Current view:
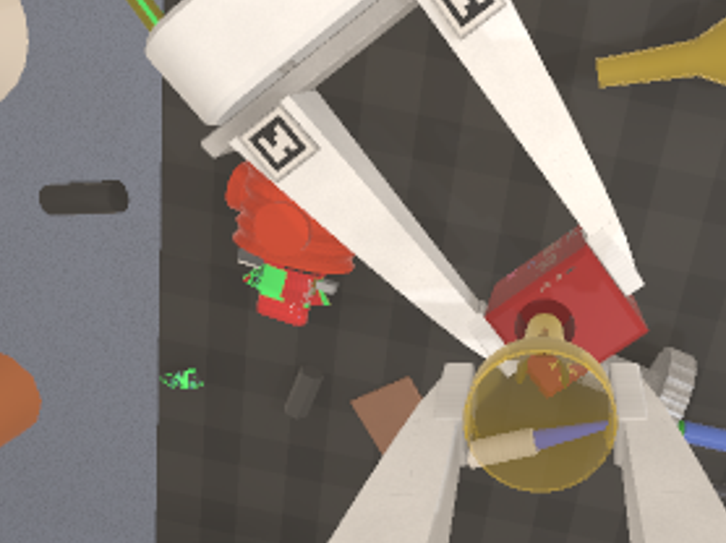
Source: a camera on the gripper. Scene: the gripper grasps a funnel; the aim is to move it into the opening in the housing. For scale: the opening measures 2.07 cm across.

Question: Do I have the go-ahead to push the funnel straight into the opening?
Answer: Yes. It's lined up and straight, so slide it straight in.
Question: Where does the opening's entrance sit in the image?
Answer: (544, 328)
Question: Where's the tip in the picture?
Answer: (544, 330)
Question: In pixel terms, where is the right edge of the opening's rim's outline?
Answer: (575, 329)
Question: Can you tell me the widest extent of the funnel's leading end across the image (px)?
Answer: 36 px
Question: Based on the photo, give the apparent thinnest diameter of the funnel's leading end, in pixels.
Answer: 34 px
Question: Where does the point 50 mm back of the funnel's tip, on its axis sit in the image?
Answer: (542, 384)
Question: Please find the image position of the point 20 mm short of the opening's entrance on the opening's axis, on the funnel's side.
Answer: (544, 346)
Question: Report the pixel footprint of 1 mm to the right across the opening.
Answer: 3.0
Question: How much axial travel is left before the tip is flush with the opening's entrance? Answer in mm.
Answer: Hard to tell from this far: about 0 to 13 mm. A closer look would settle it.
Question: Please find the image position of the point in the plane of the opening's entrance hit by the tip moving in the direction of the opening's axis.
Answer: (544, 328)
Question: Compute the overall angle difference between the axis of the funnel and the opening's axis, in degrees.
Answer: 0 degrees
